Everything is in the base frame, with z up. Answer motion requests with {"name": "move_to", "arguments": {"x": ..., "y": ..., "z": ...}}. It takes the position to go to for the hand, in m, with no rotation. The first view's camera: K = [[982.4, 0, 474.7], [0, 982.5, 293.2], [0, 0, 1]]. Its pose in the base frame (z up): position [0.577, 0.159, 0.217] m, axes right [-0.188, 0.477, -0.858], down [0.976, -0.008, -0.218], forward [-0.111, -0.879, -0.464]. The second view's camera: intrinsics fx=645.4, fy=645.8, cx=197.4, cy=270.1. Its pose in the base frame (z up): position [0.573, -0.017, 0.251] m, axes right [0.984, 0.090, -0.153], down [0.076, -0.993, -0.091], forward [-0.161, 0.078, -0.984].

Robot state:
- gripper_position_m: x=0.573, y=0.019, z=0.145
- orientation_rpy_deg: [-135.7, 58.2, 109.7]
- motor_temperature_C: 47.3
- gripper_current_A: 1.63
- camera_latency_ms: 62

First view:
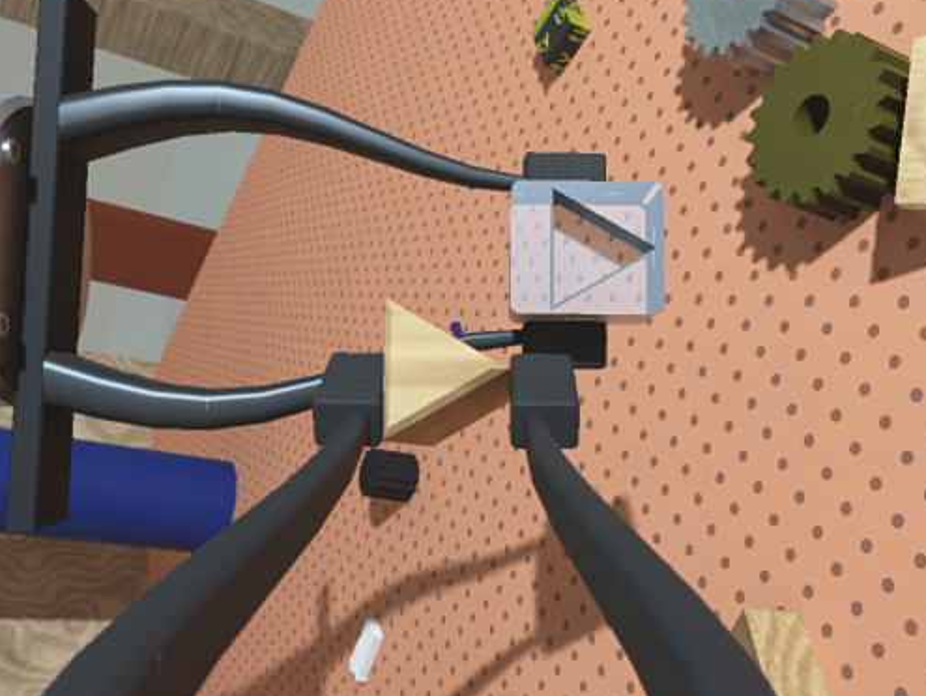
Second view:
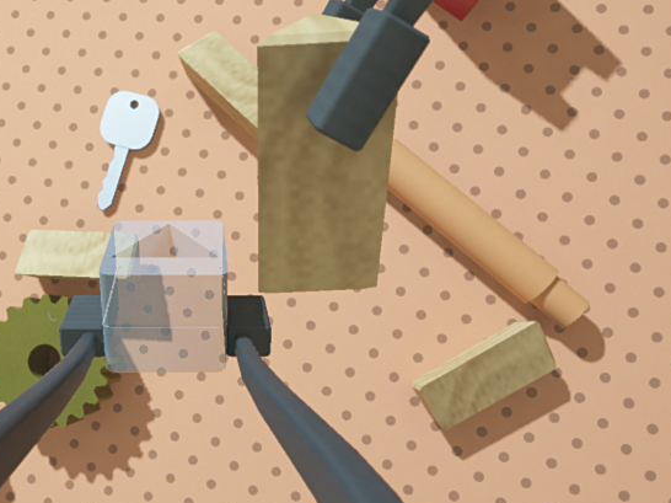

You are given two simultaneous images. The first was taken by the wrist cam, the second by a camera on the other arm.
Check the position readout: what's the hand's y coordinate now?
0.019
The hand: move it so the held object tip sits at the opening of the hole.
{"name": "move_to", "arguments": {"x": 0.541, "y": 0.025, "z": 0.128}}
